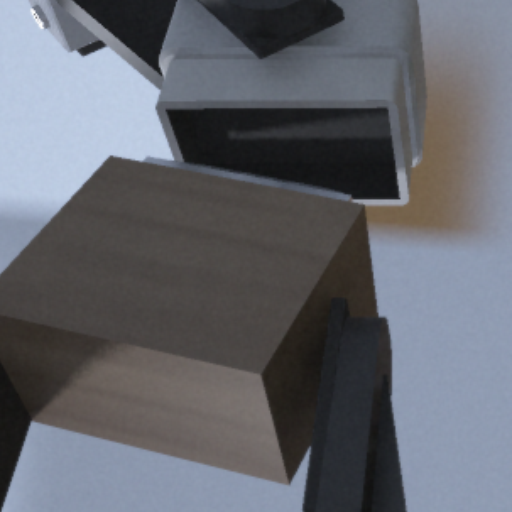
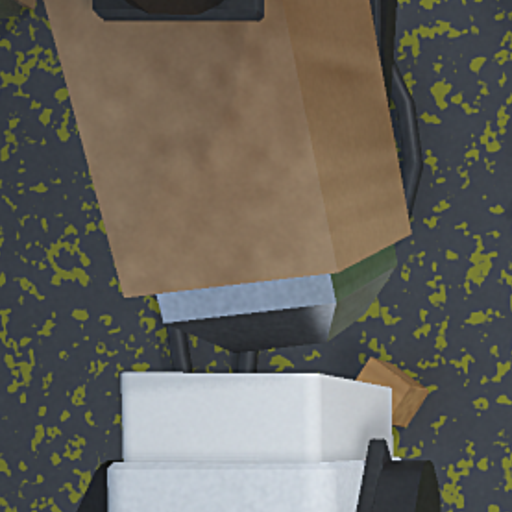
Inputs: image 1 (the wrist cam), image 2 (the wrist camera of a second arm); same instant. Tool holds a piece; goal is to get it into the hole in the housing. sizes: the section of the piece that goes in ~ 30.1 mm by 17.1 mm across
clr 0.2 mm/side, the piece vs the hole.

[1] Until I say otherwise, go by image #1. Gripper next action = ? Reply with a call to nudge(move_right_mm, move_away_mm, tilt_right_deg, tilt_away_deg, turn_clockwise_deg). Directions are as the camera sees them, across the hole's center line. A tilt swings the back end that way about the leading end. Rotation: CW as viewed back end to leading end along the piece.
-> nudge(0.8, -4.8, 17, 1, 0)
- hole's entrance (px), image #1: (288, 156)
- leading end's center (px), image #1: (272, 204)
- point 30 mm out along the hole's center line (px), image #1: (256, 320)
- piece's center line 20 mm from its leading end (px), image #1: (207, 296)
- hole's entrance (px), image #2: (272, 381)
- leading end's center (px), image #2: (303, 332)
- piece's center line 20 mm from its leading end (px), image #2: (262, 145)
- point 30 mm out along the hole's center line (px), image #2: (267, 113)
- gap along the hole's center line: 5.3 mm
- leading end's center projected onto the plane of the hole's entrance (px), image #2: (304, 380)
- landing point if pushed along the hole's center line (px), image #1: (277, 178)
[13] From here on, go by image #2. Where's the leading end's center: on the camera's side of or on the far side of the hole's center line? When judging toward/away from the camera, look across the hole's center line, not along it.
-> camera's side
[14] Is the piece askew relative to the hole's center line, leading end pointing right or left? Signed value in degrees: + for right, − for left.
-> 11
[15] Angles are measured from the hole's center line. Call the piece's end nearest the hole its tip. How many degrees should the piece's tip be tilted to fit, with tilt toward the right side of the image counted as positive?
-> -11°
